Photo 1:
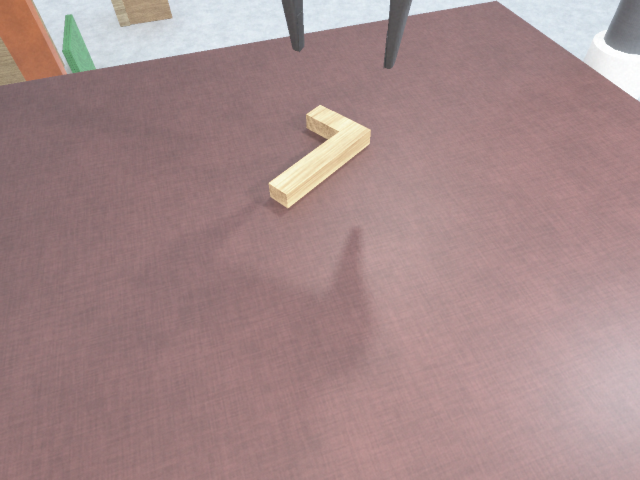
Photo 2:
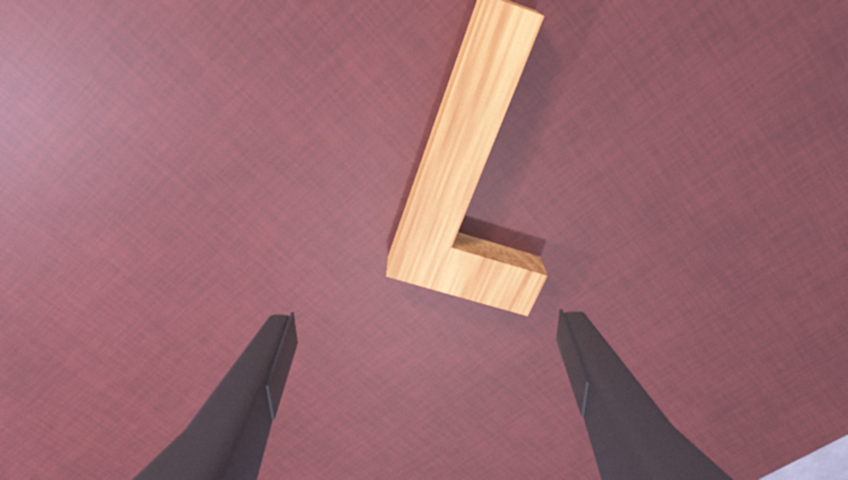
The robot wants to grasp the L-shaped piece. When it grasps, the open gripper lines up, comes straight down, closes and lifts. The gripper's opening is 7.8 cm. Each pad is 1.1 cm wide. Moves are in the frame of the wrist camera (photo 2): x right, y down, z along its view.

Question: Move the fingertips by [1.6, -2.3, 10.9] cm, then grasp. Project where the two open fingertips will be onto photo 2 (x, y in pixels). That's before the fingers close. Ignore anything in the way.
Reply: [377, 245] and [538, 243]

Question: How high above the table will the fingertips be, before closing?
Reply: 1.4 cm

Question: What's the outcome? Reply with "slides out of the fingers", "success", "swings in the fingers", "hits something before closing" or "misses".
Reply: success
